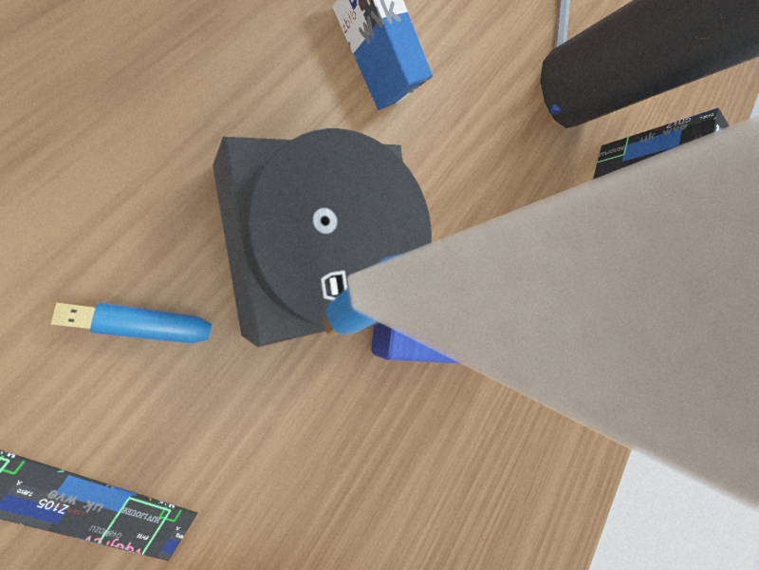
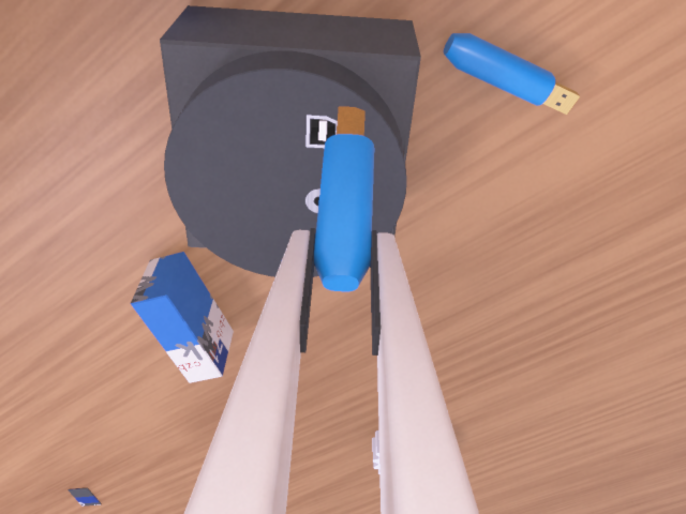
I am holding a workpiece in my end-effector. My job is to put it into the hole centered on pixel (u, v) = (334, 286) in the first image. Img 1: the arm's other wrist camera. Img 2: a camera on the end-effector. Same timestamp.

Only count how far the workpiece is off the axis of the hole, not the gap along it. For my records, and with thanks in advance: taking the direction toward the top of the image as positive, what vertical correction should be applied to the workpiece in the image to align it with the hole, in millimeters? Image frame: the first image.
+13.8 mm

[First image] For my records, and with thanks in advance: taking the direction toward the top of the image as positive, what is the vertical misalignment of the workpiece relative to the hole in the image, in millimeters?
-13.8 mm

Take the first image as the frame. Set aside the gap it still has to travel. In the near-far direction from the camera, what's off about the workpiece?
It's too near the camera.

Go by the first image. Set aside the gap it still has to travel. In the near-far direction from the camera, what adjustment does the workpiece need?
Move it farther from the camera.

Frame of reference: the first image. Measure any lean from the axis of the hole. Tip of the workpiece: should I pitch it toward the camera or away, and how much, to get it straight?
Toward, 5°

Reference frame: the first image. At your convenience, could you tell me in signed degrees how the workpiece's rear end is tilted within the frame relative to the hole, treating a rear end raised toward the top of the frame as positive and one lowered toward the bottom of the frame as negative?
+18°

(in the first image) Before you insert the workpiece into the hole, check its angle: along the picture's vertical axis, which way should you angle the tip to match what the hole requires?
Up
